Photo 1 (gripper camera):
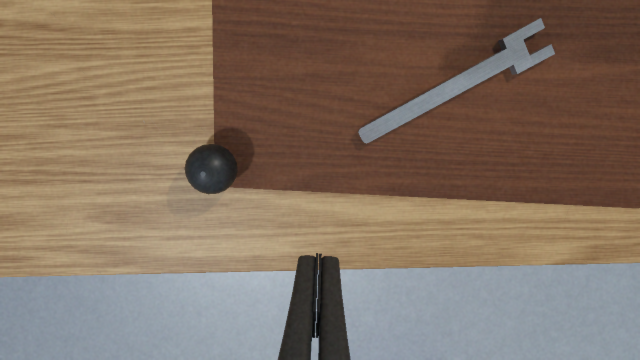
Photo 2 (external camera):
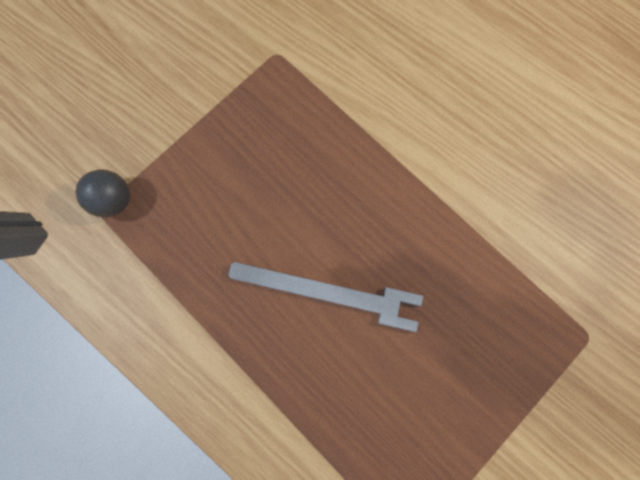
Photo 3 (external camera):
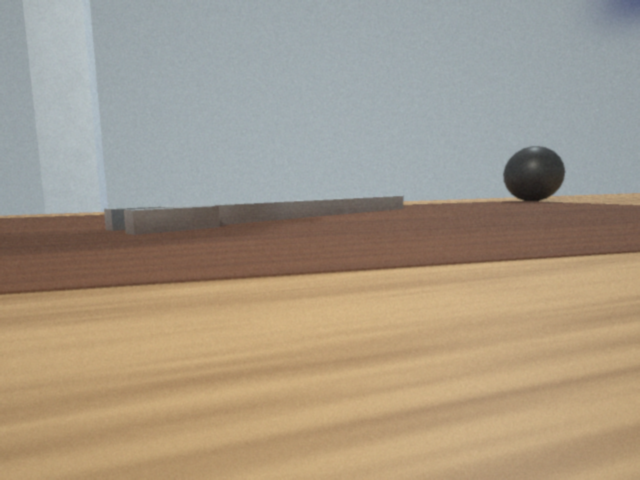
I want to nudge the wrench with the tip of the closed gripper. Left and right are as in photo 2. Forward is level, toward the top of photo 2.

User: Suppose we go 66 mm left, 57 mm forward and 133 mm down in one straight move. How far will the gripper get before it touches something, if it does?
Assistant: All the way
